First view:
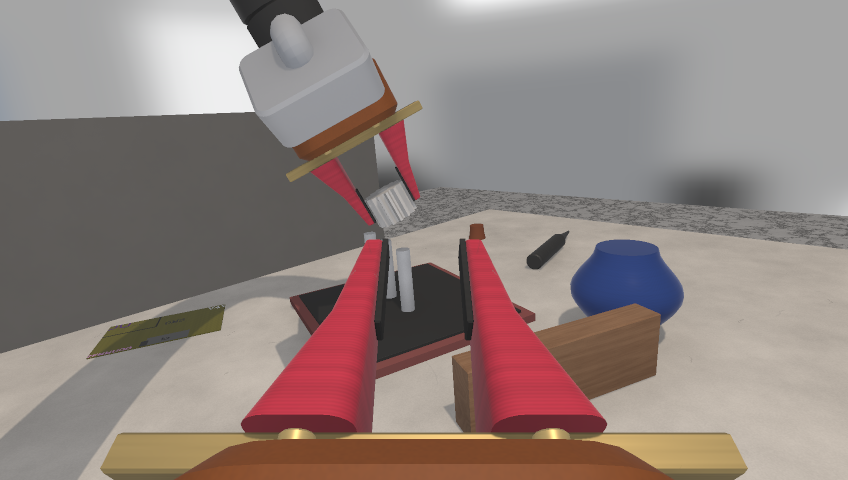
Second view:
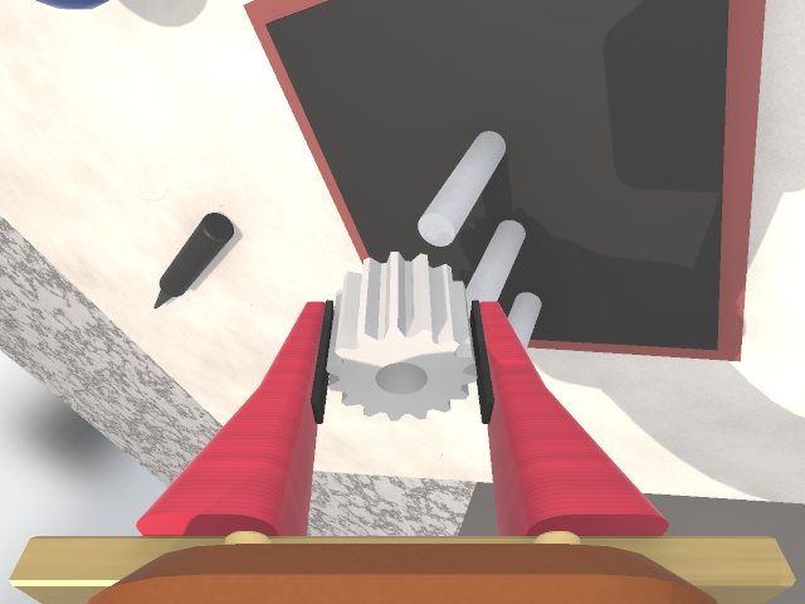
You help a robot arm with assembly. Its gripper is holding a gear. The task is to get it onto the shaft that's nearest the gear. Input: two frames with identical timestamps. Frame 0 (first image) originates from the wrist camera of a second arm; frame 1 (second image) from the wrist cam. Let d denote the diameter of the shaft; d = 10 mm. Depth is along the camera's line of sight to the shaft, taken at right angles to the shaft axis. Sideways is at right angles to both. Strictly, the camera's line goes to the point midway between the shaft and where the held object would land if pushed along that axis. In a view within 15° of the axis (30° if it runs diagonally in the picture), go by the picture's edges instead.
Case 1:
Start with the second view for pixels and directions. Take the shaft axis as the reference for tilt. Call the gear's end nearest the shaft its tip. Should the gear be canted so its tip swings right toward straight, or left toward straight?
Right
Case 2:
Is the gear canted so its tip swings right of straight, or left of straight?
Left
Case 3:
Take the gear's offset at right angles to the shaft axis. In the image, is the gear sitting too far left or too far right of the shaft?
Right
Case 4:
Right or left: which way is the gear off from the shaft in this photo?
It's off to the right.
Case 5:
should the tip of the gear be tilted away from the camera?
no
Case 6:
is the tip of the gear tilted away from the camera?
yes
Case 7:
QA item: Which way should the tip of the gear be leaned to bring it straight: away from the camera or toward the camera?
The tip should be leaned 11° toward the camera.
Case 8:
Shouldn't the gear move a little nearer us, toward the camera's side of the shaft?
Yes
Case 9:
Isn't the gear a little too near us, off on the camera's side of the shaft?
No
